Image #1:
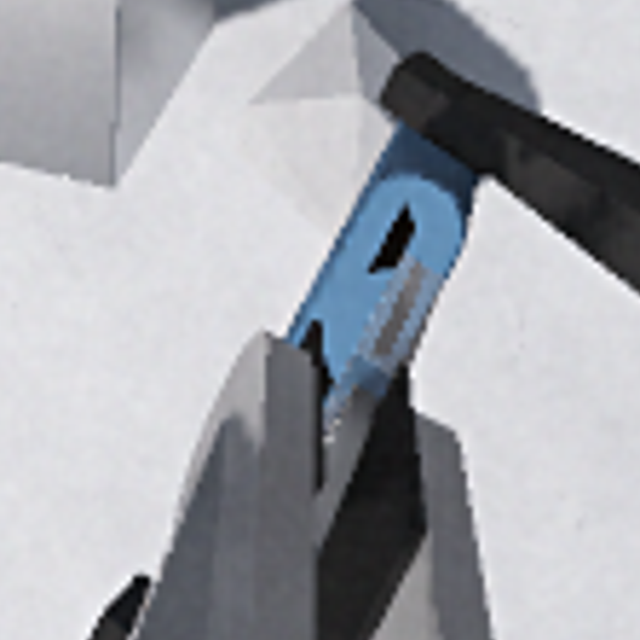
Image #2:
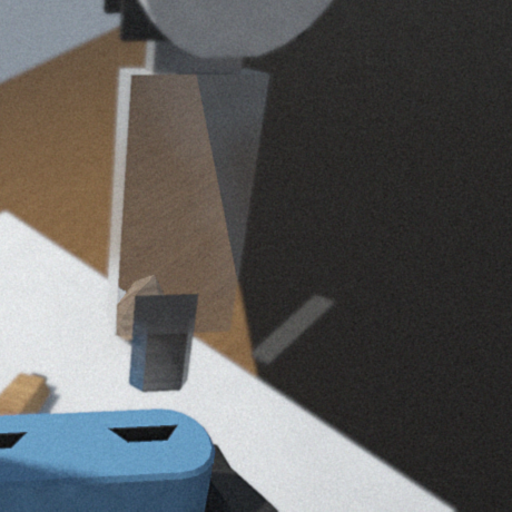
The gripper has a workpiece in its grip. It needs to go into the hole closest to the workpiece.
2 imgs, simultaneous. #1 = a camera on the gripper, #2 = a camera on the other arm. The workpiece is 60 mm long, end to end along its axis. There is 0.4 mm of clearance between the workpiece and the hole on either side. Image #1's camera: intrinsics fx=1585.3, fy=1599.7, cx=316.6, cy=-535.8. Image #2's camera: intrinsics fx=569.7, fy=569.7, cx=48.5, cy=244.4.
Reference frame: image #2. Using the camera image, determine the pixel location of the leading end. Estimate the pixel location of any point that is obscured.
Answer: [159, 387]

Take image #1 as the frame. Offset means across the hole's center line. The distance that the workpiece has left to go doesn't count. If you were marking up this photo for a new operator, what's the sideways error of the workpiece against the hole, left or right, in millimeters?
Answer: Right, 2.9 mm

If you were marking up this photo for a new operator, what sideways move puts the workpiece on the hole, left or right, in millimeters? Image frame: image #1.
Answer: Left, 2.9 mm

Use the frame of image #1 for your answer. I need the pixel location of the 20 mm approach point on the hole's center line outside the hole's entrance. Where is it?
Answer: [372, 313]

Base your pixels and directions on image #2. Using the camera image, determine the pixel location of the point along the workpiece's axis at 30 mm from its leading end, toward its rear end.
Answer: [186, 126]

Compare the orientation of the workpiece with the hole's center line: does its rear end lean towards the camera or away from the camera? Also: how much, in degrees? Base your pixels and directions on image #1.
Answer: towards, 1°

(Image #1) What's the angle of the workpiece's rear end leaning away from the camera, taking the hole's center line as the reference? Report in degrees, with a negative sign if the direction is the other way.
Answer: -1

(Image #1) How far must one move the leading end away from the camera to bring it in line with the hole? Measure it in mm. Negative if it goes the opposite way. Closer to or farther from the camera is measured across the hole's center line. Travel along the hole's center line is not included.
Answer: -0.4

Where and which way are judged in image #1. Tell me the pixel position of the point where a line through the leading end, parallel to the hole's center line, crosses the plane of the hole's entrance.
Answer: [419, 256]

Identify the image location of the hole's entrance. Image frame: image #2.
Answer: [145, 433]

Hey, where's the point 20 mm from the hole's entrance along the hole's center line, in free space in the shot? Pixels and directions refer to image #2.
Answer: [160, 298]

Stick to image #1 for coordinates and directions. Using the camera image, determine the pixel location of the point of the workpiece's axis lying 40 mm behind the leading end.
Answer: [335, 460]

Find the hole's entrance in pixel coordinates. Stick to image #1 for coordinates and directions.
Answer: [396, 243]

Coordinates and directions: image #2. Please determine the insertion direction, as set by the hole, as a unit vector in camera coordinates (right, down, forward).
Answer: [-0.01, 0.90, 0.43]

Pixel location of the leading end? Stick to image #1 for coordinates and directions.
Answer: [409, 289]

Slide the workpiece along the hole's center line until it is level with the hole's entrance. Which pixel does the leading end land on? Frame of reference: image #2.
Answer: [152, 451]

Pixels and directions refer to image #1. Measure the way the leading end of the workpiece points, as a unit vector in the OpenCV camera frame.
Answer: [0.21, 0.14, 0.97]

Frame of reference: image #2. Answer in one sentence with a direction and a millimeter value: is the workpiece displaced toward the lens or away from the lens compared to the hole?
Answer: It is displaced 2.7 mm toward the lens.

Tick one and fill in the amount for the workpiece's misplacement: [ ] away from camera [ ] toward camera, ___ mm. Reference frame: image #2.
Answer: Toward camera, 2.7 mm

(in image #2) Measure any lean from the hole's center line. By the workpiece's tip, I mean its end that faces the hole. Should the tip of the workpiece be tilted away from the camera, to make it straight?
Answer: Yes

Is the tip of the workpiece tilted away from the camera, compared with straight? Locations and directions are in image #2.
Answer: No
